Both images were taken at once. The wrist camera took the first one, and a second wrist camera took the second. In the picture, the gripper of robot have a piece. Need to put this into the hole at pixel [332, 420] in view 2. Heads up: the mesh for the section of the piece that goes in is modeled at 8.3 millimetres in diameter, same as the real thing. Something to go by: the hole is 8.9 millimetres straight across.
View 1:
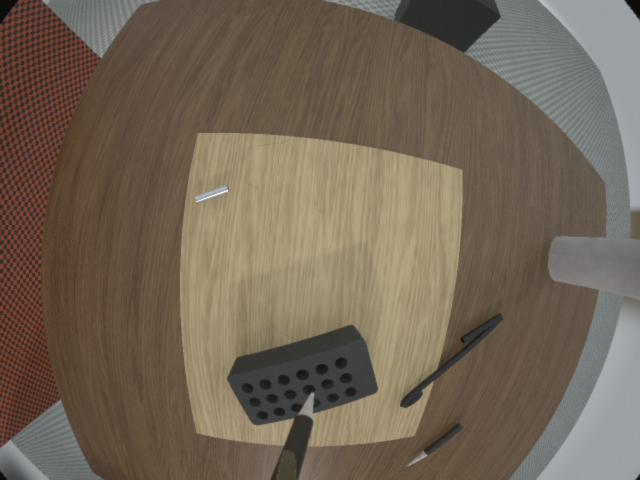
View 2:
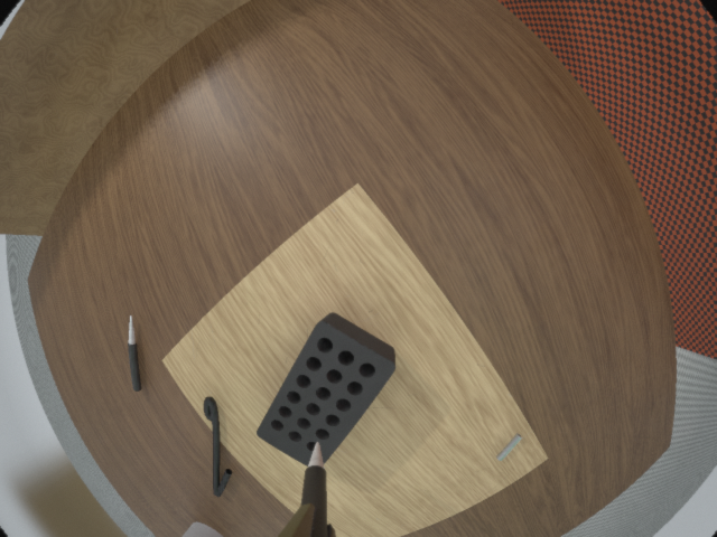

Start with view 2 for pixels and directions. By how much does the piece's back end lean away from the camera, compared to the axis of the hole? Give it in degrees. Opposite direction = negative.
-10.3

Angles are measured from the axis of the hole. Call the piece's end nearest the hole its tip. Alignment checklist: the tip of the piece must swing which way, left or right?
right

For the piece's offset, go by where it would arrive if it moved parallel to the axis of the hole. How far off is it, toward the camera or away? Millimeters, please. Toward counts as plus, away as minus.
-4.0 mm

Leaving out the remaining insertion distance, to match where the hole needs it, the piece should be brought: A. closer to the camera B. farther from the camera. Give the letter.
A

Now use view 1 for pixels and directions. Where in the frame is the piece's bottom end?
(312, 393)

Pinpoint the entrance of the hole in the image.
(302, 375)

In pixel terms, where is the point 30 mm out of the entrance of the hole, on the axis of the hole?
(305, 402)

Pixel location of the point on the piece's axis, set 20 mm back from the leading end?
(306, 412)

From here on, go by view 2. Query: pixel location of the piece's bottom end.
(317, 443)

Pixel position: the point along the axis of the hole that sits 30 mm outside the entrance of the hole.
(320, 450)

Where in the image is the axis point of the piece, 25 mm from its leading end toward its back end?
(315, 469)

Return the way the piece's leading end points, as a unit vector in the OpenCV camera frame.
[-0.11, 0.07, 0.99]

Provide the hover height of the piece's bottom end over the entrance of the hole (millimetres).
20.9

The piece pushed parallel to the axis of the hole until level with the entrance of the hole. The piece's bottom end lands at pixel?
(326, 423)

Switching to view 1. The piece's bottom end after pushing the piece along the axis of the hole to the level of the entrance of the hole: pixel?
(309, 375)

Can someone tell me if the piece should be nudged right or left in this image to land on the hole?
It should be nudged left.

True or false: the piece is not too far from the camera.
False

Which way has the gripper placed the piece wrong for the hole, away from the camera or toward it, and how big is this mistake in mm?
Away from the camera, 1.0 mm.
